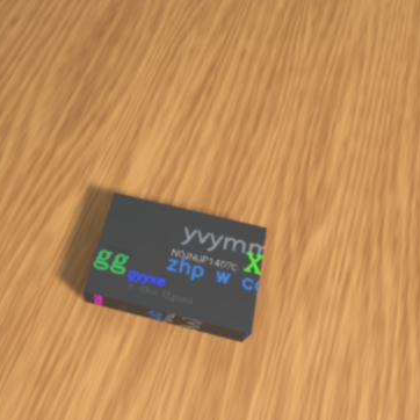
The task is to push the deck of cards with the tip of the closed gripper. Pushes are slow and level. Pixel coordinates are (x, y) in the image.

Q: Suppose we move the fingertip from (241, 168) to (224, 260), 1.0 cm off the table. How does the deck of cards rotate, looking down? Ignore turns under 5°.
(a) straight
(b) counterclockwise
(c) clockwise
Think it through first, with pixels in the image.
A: In the image, it goes mostly down.
The center of mass is at (176, 264).
The push's line passes right of the center of mass.
Pushing down, right of the center of mass, turns it clockwise.
Answer: c
